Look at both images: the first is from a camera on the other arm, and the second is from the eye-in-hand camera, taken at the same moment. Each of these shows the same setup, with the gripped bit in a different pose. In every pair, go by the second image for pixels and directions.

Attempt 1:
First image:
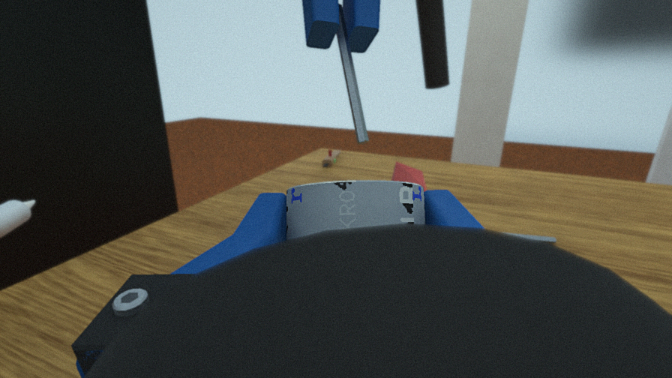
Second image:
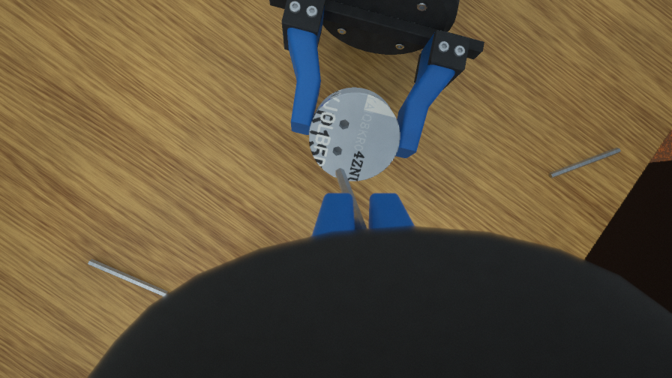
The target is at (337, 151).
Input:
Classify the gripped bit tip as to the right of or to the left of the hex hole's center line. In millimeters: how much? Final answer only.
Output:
2 mm right
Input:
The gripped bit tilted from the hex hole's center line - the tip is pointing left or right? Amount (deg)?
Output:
9° left

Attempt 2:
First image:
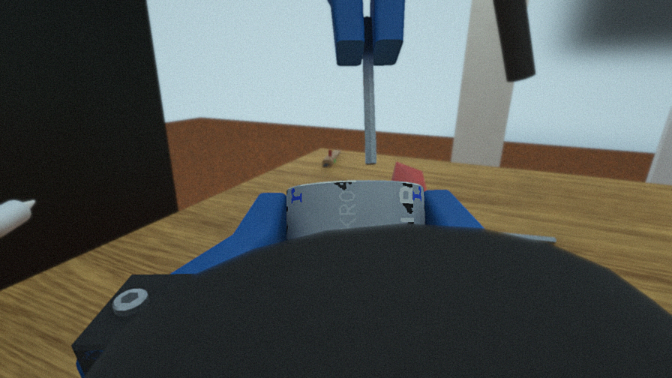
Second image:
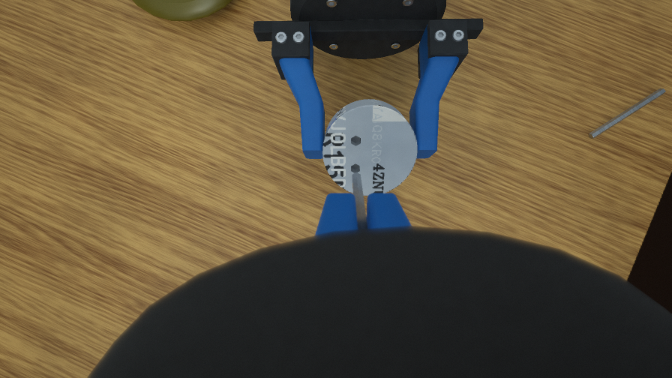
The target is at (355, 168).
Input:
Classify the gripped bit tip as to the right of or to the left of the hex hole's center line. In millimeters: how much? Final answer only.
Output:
0 mm
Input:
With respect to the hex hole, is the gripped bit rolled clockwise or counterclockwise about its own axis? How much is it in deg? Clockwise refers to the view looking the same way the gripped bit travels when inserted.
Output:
0°
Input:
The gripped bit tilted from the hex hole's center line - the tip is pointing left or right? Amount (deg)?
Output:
0°

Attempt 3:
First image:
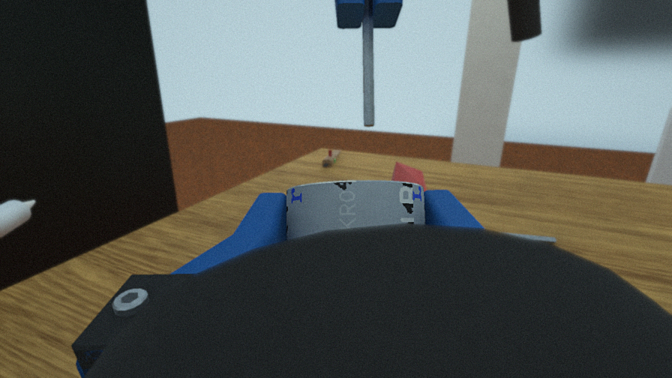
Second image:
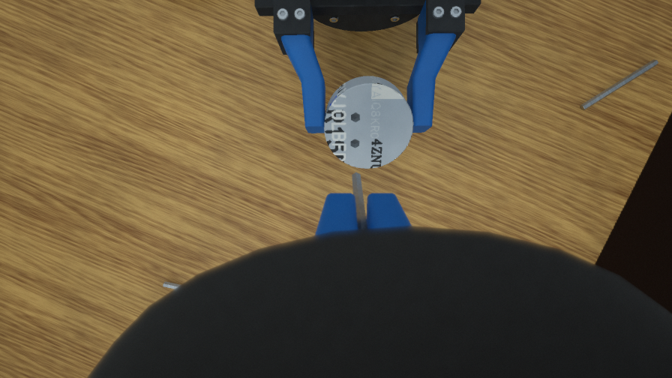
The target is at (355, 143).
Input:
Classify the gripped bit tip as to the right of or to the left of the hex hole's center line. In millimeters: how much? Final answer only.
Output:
1 mm left
